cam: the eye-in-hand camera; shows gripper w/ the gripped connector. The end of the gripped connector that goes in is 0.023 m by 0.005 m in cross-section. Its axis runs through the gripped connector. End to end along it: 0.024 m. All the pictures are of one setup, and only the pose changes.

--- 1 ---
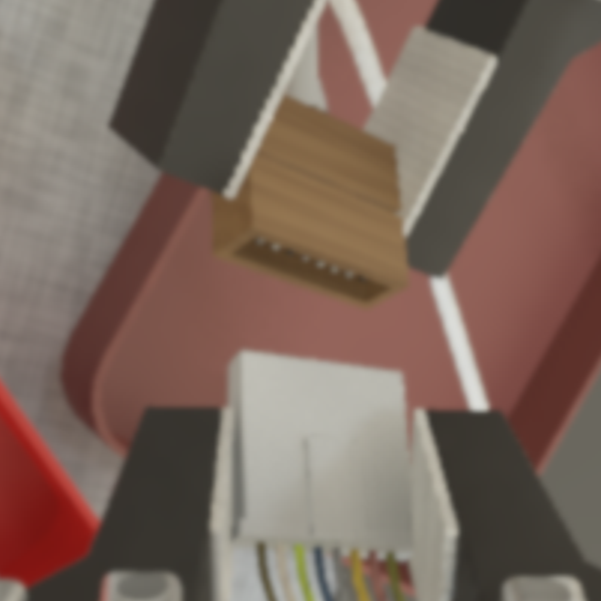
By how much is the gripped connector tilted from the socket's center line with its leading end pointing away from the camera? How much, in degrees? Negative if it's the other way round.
0.0
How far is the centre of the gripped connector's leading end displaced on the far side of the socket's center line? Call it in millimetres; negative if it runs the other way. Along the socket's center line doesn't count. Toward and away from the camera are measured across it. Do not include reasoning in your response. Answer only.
6
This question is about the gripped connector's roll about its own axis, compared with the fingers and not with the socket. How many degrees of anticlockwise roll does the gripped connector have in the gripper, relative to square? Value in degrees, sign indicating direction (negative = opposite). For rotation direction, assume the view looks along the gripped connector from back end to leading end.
-21.6
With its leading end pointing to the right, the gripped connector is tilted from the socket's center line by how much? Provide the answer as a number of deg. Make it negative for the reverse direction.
0.0
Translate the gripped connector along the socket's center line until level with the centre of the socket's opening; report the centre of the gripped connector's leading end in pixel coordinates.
(311, 294)
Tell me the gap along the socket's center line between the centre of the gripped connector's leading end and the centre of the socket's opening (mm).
11

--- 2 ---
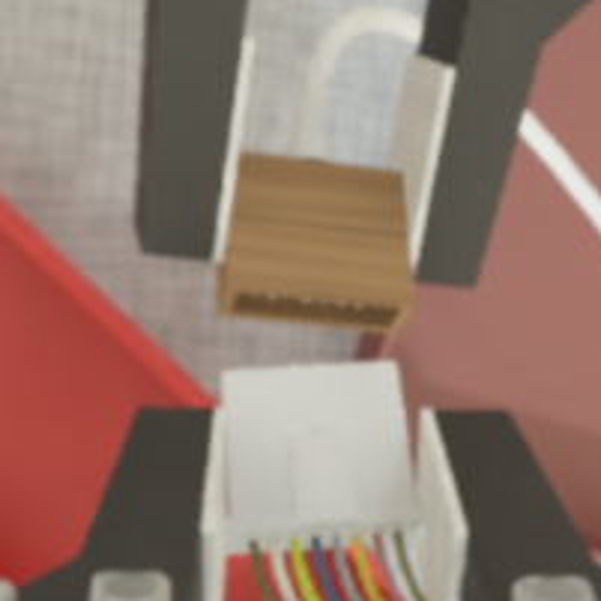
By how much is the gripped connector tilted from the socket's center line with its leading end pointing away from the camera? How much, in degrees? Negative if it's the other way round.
7.8
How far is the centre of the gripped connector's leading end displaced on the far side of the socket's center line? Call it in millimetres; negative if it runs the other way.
-1
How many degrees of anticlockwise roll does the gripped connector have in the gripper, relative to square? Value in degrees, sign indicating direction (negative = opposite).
0.6
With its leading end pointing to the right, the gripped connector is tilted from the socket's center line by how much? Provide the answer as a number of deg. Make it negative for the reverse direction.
-2.8
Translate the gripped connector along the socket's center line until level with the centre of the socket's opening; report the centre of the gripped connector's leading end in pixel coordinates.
(304, 306)
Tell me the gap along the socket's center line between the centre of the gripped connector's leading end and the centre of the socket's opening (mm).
11

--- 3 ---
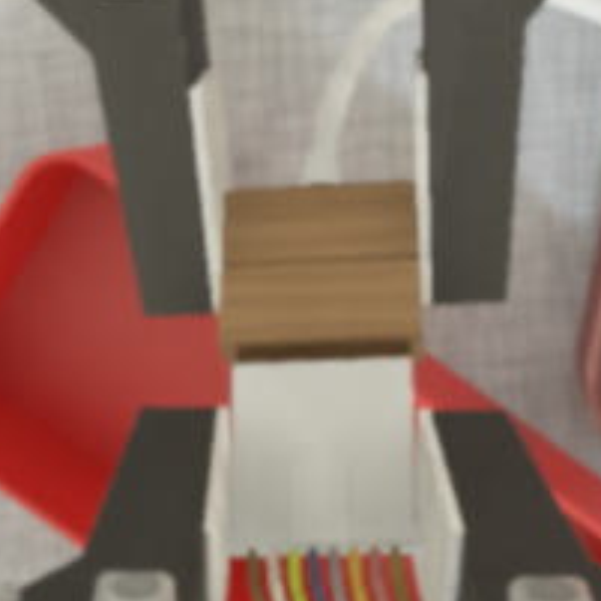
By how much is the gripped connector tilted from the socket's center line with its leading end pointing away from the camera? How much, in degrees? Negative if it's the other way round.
0.0
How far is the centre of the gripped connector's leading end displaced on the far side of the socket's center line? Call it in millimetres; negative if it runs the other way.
0
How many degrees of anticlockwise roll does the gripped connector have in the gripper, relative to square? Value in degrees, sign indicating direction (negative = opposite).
7.2
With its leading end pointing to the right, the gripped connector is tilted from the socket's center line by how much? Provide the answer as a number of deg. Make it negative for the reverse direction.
-0.2
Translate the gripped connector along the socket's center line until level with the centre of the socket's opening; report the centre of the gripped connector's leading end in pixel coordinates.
(322, 352)
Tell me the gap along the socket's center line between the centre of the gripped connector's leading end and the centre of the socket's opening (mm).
2

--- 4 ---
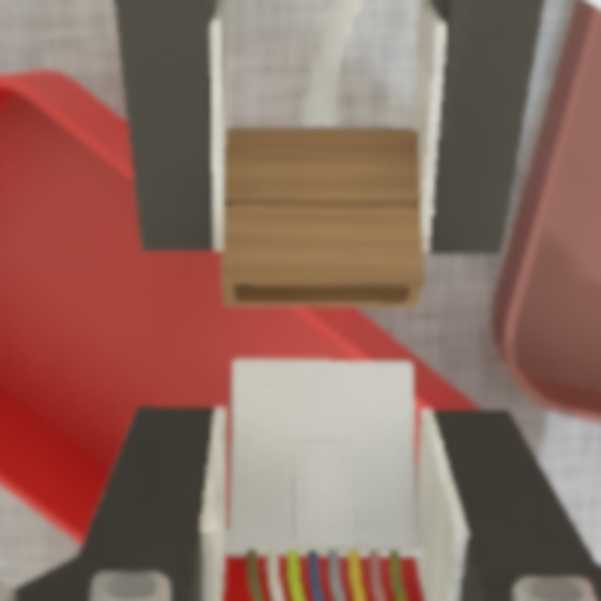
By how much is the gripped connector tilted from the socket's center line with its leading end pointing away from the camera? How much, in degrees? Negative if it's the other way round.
0.0
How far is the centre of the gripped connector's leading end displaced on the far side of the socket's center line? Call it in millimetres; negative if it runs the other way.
0
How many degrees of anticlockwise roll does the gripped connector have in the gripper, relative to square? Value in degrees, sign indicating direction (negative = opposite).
0.0
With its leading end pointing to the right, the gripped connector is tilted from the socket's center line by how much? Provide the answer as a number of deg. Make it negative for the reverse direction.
0.0
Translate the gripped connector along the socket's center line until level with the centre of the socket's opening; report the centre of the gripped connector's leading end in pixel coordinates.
(321, 293)
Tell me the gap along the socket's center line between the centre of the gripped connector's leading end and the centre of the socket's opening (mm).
10

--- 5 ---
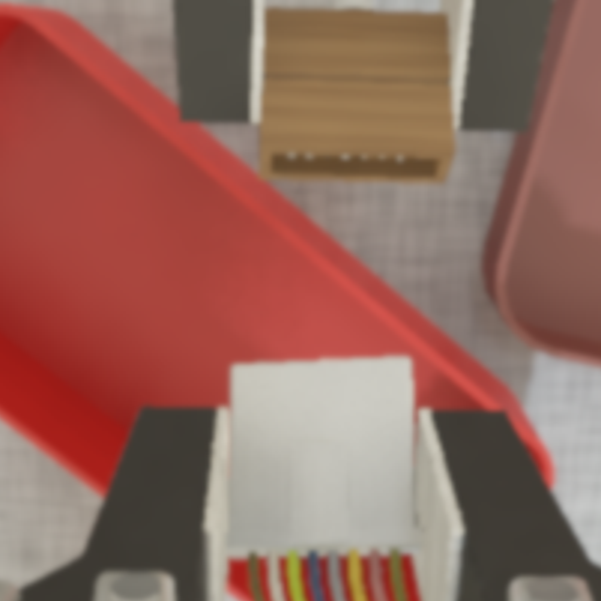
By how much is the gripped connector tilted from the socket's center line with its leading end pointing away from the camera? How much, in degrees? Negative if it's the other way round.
0.0
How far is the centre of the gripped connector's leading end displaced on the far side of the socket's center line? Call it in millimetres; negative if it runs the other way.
1
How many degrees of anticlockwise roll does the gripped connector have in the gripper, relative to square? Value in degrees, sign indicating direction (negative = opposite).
8.9
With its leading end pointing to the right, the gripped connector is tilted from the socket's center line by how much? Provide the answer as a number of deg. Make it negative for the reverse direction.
0.0
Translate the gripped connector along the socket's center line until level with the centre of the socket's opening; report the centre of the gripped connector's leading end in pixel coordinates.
(320, 171)
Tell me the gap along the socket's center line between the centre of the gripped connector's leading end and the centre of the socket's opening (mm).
29

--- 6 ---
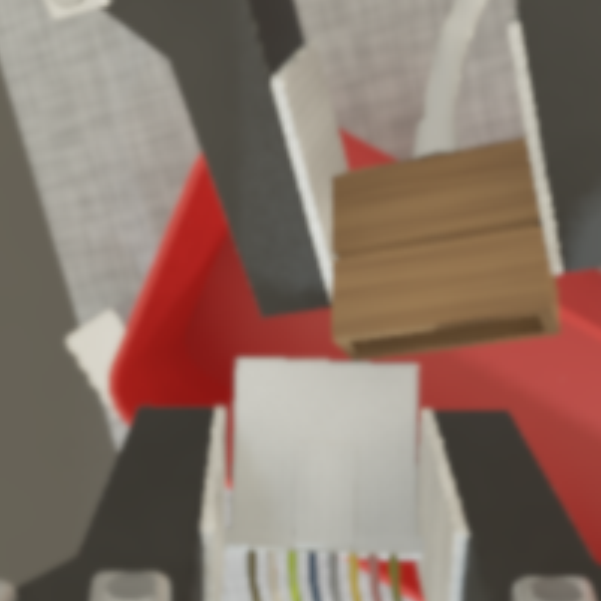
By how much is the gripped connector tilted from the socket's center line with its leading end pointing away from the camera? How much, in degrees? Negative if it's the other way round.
-3.0
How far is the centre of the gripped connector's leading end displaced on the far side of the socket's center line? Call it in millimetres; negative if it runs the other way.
7
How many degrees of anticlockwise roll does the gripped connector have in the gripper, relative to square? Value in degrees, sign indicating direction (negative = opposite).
0.0
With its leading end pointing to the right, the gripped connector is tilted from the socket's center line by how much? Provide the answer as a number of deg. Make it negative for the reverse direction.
1.8
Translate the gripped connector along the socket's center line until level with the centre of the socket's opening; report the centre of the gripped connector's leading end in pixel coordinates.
(326, 362)
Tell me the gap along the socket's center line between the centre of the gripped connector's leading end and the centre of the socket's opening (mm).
1

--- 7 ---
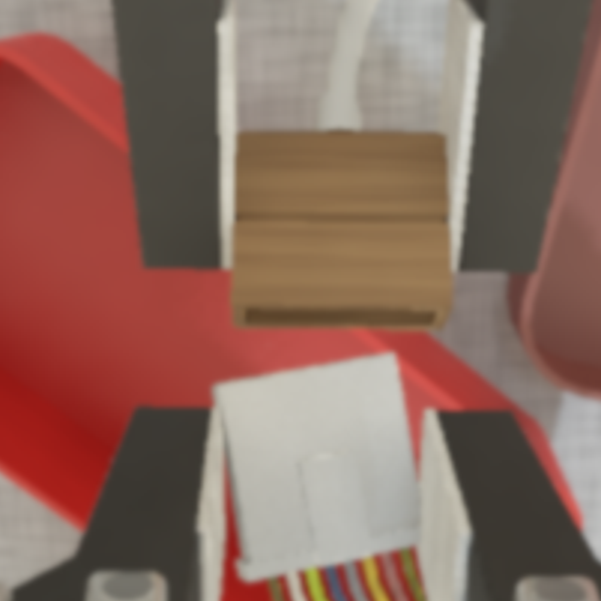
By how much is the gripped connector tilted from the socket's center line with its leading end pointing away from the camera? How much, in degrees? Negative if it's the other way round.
-17.8
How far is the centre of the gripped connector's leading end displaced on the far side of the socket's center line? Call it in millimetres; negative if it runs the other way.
6
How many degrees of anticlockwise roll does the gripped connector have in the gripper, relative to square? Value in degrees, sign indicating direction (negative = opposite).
-11.9
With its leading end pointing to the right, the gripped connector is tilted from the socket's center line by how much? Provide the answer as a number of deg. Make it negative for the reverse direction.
-10.2
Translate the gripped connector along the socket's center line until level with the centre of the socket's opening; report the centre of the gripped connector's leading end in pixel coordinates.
(303, 334)
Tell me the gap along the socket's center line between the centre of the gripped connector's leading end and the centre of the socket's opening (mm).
5

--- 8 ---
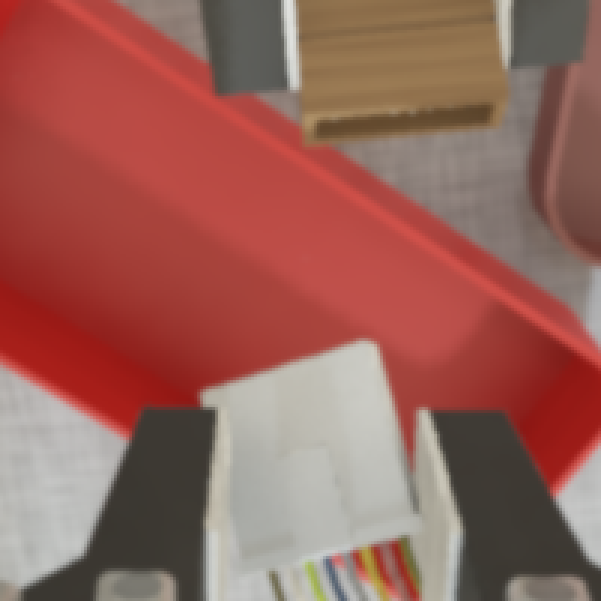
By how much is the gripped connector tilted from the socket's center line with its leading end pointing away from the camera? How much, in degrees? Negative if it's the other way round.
-7.4
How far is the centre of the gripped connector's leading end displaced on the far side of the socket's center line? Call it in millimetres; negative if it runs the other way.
4
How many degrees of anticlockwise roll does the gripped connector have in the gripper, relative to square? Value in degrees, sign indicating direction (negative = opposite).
20.1
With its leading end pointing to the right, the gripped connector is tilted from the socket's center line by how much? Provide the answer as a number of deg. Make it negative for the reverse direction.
-8.8
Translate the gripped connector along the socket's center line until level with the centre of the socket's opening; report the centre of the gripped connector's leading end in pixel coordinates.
(267, 154)
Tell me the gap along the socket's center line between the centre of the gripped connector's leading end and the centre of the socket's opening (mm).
30
